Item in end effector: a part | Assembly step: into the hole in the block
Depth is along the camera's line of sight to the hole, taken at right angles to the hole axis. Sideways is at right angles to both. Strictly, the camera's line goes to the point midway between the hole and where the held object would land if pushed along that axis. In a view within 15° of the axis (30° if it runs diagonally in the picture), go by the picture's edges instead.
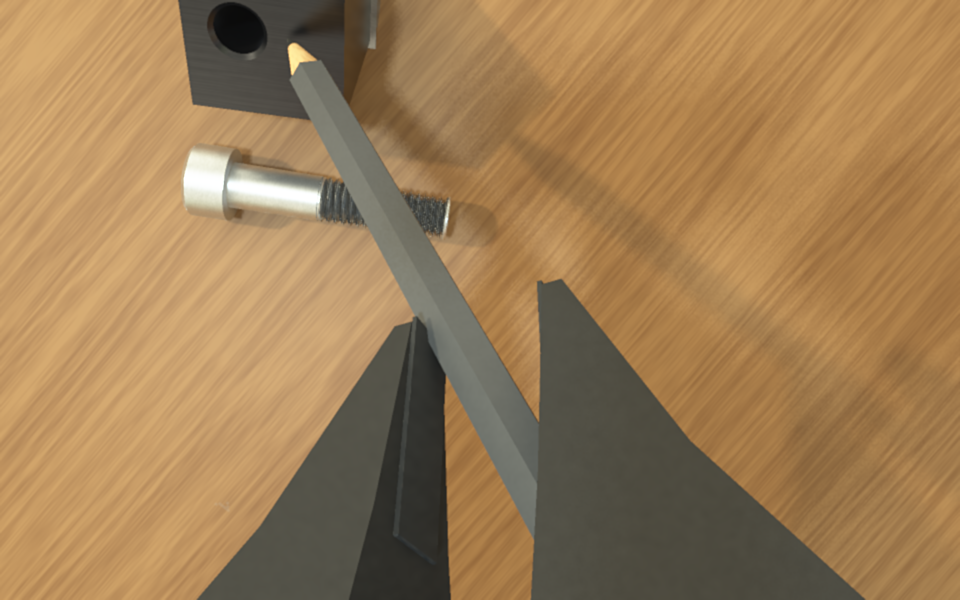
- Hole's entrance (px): (237, 32)
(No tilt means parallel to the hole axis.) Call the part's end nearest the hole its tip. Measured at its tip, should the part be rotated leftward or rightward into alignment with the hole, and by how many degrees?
Rightward, 24.6°
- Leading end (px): (289, 39)
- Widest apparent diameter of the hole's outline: 56 px
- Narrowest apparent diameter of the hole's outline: 44 px
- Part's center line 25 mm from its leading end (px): (325, 103)
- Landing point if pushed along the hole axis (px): (290, 37)
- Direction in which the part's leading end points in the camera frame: [-0.42, -0.68, 0.60]
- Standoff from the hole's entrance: 1.3 mm
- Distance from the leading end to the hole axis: 10.8 mm
